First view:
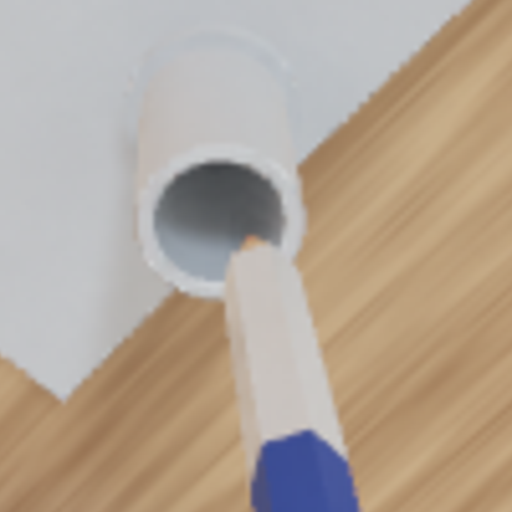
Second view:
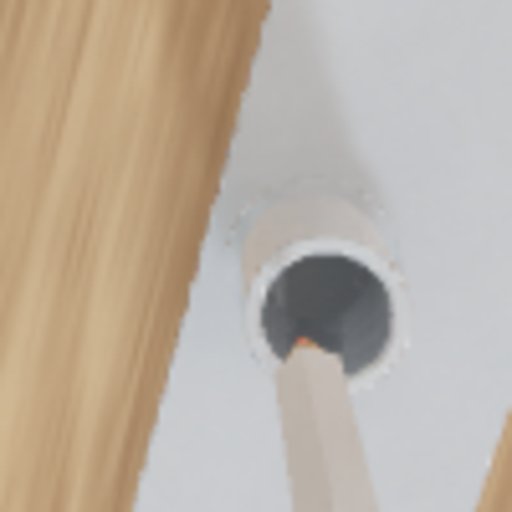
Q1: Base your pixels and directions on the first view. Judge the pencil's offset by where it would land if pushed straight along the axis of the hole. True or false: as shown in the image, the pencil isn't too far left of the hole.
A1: True
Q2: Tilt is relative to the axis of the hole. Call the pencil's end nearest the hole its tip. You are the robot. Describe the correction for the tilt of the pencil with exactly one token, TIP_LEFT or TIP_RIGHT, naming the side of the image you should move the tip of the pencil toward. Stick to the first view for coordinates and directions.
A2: TIP_RIGHT
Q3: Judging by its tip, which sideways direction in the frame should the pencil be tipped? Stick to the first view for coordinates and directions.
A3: Right
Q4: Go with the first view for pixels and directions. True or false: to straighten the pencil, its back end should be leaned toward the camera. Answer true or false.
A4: false
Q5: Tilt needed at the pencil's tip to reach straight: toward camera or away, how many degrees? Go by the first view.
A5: Toward, 5°
